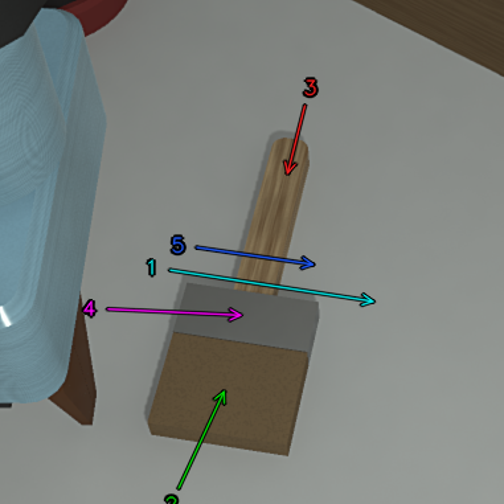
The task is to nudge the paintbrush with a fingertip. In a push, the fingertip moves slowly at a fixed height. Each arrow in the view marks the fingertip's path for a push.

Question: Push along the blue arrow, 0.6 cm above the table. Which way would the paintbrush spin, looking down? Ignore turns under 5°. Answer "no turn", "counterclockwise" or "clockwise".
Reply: clockwise
